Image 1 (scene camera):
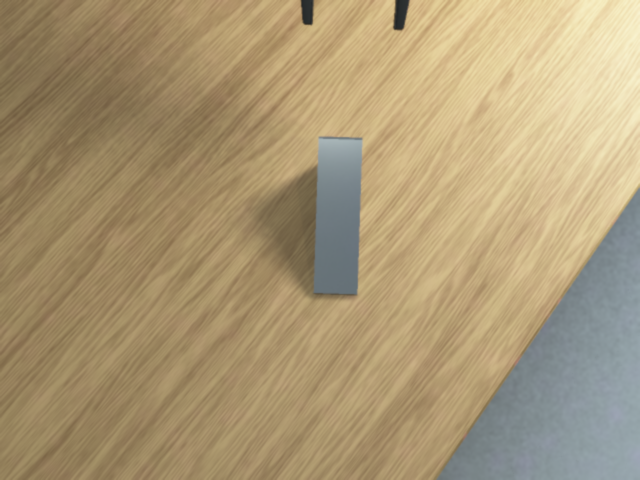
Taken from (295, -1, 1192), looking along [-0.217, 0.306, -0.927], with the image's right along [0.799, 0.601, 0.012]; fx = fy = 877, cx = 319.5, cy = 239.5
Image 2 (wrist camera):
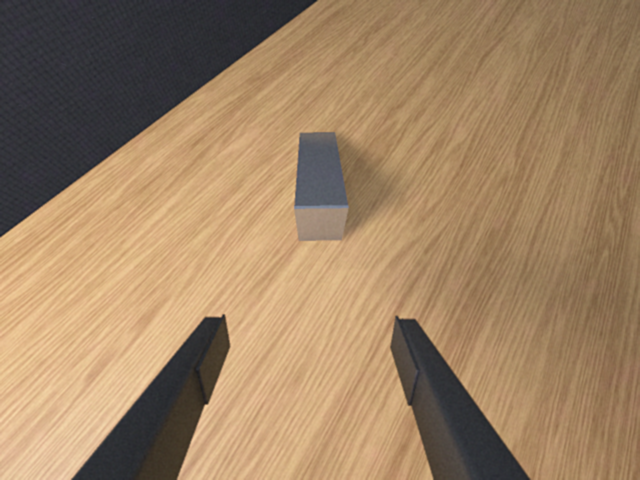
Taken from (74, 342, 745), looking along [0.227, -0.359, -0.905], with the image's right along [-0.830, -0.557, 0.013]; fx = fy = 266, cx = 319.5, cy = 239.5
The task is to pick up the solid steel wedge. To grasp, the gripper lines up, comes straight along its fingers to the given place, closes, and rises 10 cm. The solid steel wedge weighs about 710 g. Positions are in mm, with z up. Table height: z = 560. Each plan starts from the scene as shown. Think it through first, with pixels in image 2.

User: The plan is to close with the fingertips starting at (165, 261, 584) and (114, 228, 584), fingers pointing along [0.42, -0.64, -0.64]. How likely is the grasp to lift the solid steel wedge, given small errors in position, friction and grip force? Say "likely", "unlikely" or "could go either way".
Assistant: Open fingertips: (275, 188) and (358, 189)
Their height above the table: 24 mm
Way in: clear.
The fingers overlap it by 38 mm from their tips.
Width at the pads: 33 mm
Once gripped, the pads press on it head-on.
Weight: about 710 g
Center of mass: (319, 186)
The pads can hold that.
Answer: likely

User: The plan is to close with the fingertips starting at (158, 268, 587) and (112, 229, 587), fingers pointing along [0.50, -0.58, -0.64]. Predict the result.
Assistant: Open fingertips: (276, 197) and (360, 190)
Their height above the table: 27 mm
Way in: clear.
The fingers overlap it by 32 mm from their tips.
Width at the pads: 35 mm
Once gripped, the pads press on it head-on.
Weight: about 710 g
Center of mass: (319, 186)
The pads can hold that.
Answer: It's held firmly, and lifts cleanly.
